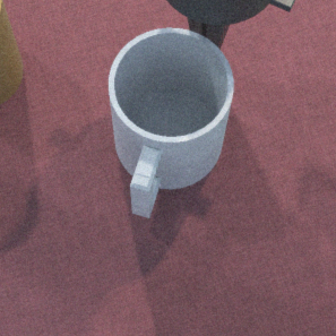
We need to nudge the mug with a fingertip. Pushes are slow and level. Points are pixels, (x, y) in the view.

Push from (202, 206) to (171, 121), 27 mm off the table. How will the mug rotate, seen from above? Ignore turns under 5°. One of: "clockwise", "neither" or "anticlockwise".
anticlockwise
